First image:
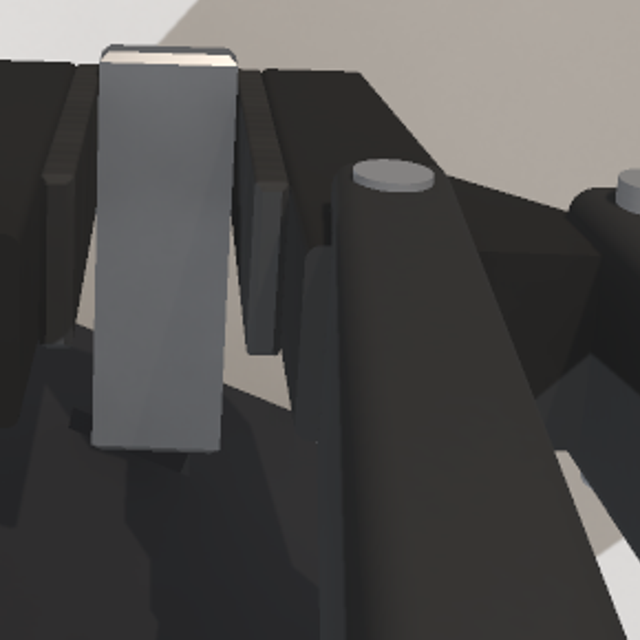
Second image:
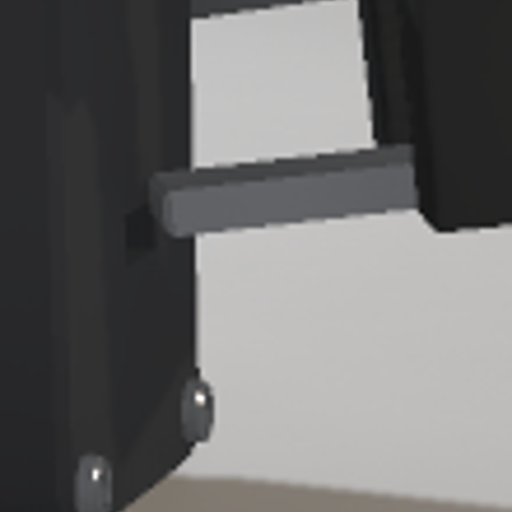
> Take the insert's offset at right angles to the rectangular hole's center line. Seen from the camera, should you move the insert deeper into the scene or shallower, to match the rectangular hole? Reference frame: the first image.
Deeper

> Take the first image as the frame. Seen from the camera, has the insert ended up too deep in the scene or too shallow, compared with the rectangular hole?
Too shallow

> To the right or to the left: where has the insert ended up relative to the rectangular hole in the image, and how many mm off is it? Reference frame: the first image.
To the right, 2.3 mm

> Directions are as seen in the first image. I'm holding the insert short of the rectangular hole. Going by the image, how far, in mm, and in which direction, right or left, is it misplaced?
2.3 mm, right

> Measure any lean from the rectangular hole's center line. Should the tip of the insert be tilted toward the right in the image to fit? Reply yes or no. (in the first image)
no

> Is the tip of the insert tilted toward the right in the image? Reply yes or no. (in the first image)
yes

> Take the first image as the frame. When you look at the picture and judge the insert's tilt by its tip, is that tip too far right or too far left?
The tip is too far right.

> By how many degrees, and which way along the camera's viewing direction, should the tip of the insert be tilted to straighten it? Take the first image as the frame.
8° toward the camera

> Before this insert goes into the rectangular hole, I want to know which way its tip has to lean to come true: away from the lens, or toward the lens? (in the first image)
Toward the lens
